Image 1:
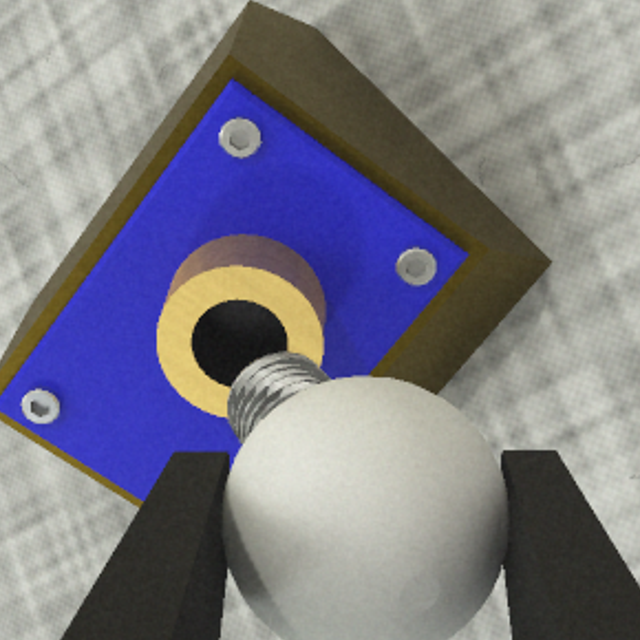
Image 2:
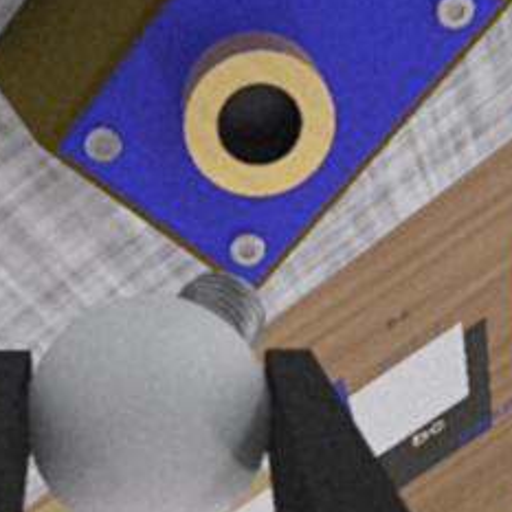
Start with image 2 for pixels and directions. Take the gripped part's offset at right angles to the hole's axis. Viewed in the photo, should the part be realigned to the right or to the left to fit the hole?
Right
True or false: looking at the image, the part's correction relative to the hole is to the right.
True
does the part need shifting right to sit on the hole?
yes
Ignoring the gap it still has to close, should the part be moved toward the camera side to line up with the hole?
Yes
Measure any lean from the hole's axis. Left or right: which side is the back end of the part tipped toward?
Left
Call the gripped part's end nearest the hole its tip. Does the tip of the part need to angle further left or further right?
Further left
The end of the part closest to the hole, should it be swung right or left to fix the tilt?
It should be swung left.
